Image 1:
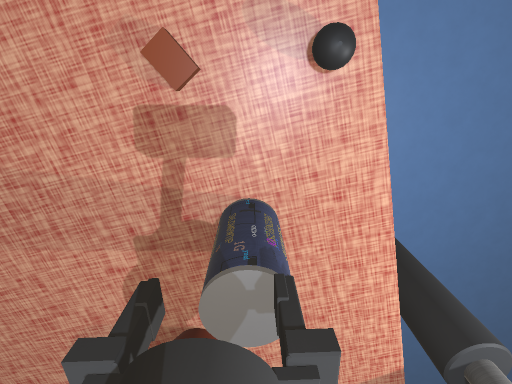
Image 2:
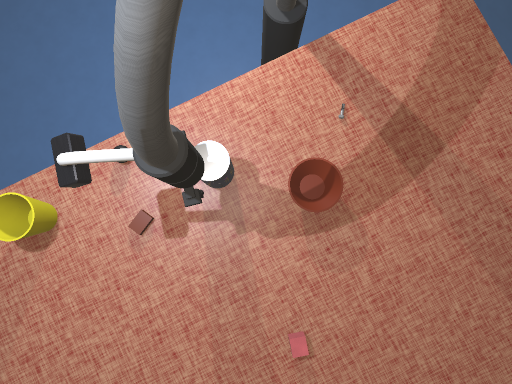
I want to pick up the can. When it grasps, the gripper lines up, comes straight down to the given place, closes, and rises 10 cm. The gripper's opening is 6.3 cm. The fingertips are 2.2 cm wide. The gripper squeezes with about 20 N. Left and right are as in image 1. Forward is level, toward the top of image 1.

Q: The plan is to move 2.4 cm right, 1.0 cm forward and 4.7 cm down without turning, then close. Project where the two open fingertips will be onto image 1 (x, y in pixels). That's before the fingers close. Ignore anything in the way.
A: (215, 237) and (302, 234)

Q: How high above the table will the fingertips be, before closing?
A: 9.2 cm

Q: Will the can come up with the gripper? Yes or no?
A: No

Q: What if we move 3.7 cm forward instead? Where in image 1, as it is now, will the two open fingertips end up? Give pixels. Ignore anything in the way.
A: (153, 238) and (275, 233)

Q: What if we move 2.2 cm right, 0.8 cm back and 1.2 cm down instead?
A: (206, 292) and (307, 288)
